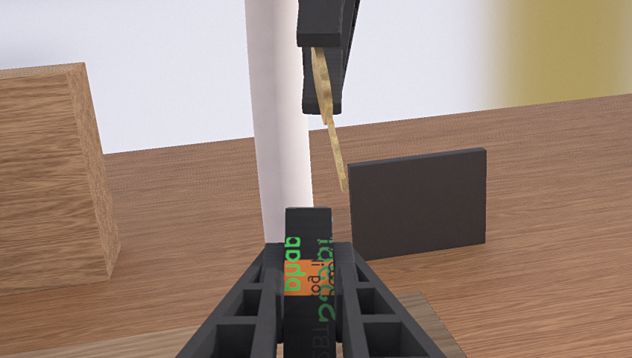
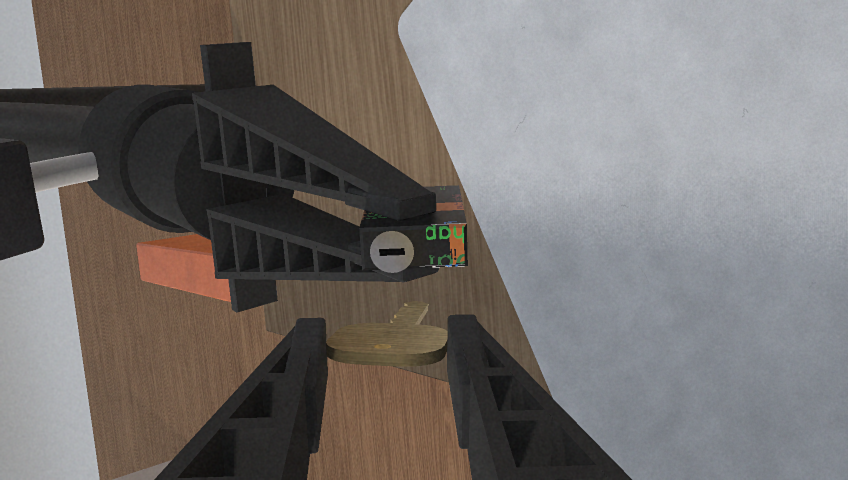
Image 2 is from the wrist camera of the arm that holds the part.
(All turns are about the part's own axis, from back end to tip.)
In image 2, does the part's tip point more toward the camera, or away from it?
Away
